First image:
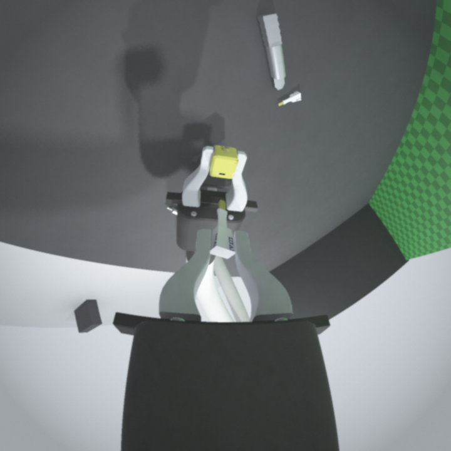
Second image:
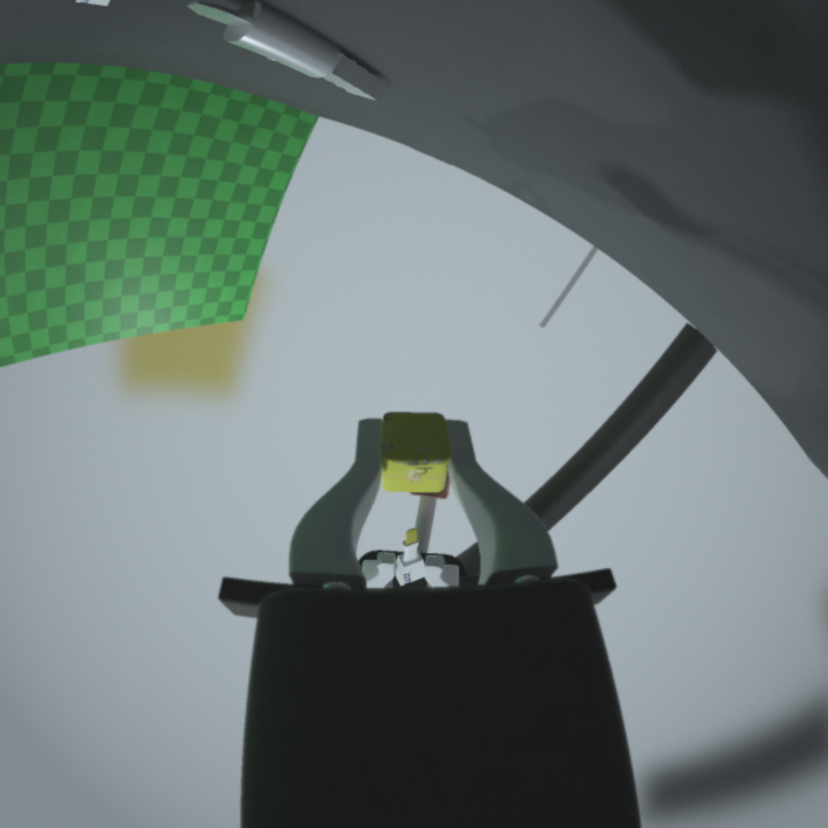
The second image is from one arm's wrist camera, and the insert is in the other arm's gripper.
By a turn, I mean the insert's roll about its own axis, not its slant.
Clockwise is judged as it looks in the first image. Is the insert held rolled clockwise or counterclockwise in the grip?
Clockwise
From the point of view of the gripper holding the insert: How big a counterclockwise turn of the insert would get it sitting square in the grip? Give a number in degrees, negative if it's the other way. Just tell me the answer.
27
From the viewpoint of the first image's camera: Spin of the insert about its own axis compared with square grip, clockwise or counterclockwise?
Clockwise
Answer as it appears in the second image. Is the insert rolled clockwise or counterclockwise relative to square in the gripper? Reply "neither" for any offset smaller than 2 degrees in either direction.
Counterclockwise
